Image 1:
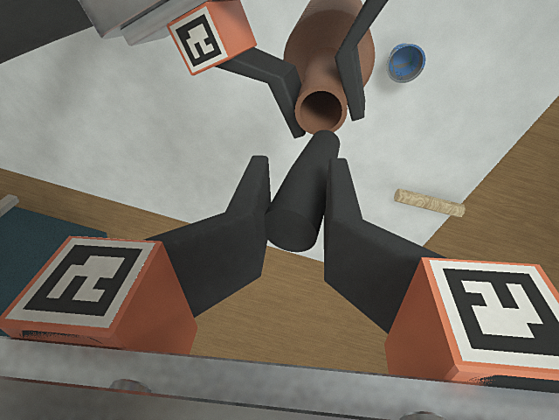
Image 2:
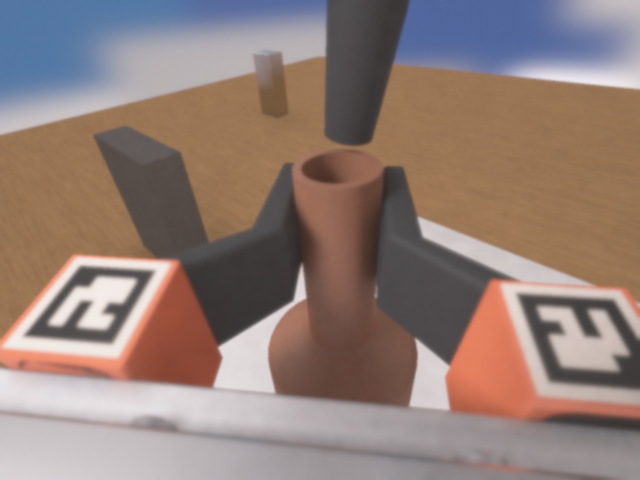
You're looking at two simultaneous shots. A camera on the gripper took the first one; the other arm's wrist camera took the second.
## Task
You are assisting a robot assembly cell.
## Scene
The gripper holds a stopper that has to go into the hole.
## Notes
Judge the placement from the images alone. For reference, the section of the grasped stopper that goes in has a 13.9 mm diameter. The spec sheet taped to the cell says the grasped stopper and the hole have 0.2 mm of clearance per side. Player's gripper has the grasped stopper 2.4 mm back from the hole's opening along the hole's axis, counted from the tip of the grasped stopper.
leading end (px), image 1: (325, 143)
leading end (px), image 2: (348, 135)
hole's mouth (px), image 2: (337, 166)
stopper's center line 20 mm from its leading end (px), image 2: (363, 27)
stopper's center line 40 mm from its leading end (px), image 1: (294, 216)

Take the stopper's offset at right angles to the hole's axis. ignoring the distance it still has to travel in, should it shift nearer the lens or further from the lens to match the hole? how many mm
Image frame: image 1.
nearer the lens, 10 mm

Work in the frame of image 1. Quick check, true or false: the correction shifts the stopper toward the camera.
True
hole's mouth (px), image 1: (320, 112)
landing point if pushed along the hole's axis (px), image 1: (325, 140)
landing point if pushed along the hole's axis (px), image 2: (348, 145)

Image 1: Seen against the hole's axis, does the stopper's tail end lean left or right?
left

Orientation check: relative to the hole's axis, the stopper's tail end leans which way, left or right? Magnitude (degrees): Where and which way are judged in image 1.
left, 9°

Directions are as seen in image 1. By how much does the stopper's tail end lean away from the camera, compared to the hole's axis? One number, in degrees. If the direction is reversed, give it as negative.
1
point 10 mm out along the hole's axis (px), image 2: (336, 114)
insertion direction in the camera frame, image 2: [0.05, 0.80, 0.60]

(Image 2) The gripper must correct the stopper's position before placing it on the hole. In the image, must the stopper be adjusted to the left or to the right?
To the left

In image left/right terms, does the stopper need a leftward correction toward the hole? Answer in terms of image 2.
Yes

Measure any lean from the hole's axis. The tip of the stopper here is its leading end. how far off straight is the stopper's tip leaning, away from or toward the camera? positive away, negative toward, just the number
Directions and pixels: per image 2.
+4°
